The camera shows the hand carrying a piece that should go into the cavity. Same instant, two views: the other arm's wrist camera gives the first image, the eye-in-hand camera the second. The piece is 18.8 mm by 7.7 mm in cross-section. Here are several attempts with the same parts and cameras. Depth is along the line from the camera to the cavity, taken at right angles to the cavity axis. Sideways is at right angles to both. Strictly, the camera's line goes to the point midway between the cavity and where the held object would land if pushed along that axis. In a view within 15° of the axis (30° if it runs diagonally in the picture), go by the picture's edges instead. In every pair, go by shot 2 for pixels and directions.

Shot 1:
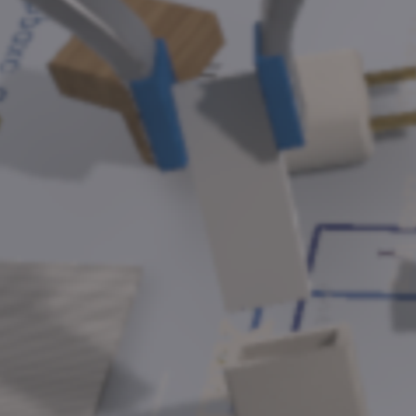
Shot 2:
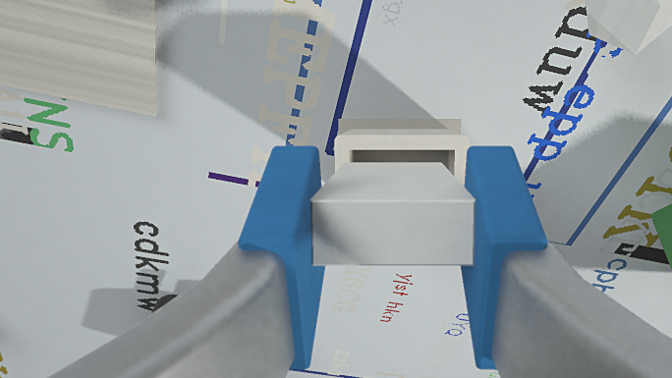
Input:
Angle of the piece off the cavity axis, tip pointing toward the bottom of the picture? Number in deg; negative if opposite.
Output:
0
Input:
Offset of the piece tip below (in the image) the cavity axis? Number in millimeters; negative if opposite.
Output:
0.1
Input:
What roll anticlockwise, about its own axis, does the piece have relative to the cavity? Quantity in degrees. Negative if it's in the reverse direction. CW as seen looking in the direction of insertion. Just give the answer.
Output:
0
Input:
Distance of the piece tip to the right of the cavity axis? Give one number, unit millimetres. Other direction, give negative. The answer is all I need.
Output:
-1.9
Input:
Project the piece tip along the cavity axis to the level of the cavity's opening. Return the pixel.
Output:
(392, 176)
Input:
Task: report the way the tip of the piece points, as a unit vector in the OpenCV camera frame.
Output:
[0.00, -0.17, 0.99]

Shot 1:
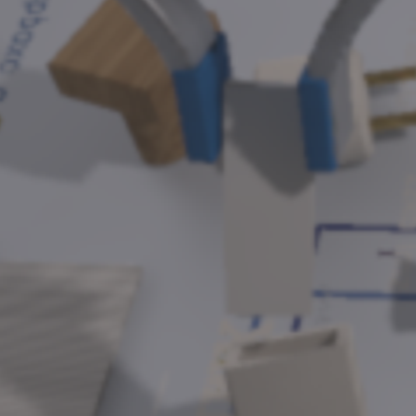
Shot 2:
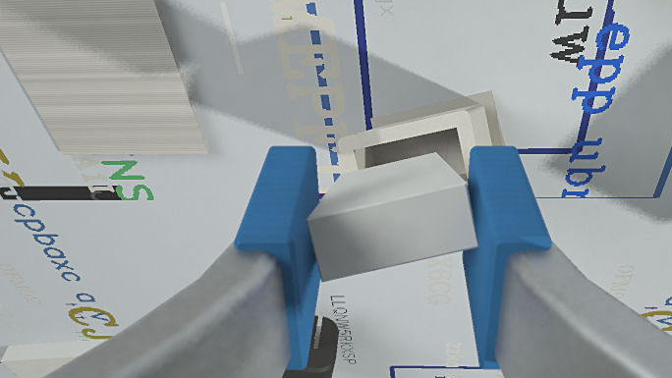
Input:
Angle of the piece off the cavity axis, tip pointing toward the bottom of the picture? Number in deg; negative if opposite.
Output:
2
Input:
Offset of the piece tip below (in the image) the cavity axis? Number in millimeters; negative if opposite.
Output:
2.3
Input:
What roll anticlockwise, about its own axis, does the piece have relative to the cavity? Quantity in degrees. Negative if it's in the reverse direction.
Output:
0
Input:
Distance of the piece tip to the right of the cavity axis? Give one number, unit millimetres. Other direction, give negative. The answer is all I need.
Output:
-1.6
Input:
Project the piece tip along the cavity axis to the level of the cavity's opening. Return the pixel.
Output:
(402, 175)
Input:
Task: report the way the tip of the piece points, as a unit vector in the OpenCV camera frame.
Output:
[0.00, -0.17, 0.99]

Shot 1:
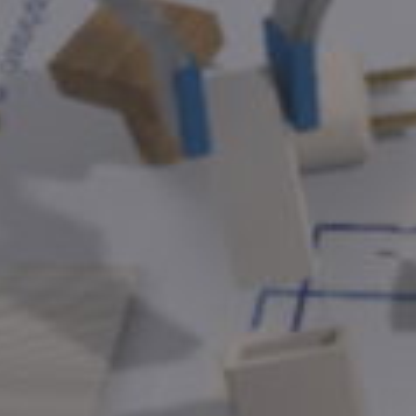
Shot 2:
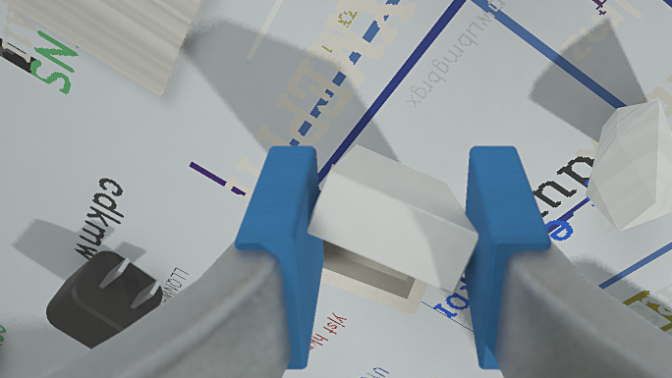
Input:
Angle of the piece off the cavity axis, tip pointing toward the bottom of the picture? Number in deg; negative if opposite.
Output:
0
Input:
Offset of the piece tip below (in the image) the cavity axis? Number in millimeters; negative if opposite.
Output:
-17.8
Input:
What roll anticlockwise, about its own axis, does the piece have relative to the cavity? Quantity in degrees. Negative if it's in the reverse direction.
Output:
-2
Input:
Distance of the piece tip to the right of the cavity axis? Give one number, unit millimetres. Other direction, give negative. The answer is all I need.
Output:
5.3
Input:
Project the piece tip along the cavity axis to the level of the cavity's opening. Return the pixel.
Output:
(393, 175)
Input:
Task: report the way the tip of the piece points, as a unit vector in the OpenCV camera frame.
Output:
[0.00, -0.17, 0.99]

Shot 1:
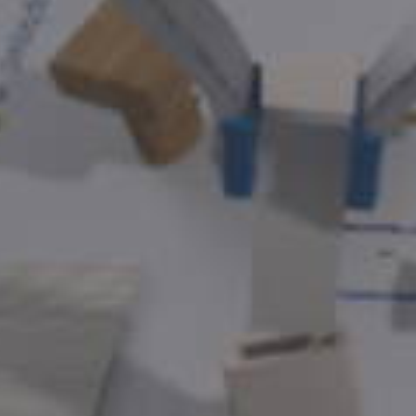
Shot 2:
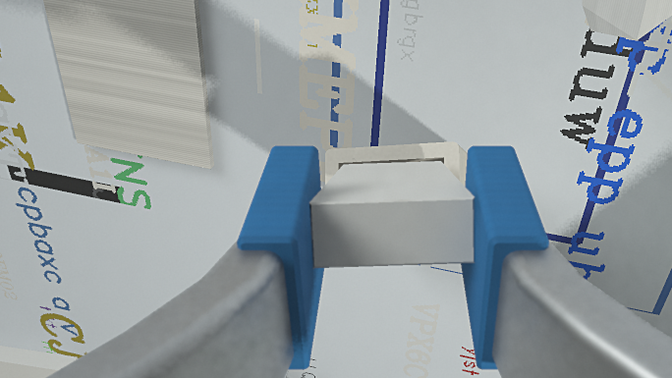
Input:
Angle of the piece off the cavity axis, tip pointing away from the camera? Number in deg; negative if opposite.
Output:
20
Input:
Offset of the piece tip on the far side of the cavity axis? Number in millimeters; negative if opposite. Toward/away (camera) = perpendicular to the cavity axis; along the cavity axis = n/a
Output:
-1.5
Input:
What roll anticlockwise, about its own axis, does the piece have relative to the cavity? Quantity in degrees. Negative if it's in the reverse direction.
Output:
-1
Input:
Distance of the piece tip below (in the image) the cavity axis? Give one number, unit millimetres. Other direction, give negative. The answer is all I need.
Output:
-1.1
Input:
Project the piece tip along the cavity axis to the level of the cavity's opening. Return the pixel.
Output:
(398, 184)
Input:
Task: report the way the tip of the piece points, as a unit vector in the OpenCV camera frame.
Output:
[0.00, -0.17, 0.99]

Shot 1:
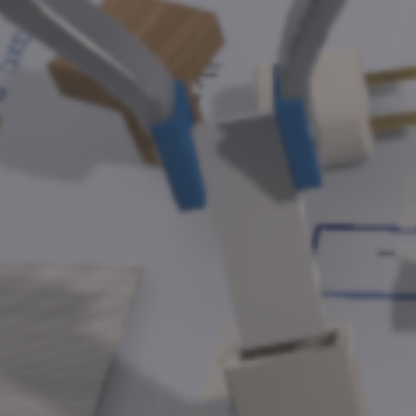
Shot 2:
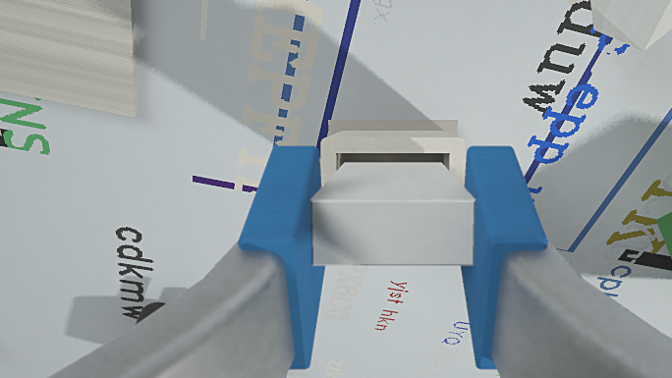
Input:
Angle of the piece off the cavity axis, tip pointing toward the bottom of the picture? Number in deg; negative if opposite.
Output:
0
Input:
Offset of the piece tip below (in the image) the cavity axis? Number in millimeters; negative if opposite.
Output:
0.0
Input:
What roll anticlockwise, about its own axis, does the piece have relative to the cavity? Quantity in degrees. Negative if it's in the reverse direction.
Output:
0
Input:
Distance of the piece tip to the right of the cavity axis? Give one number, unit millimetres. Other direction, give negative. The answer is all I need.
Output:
0.0
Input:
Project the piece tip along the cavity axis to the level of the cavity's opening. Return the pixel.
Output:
(392, 181)
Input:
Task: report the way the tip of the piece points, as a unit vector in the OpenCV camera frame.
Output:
[0.00, -0.17, 0.99]
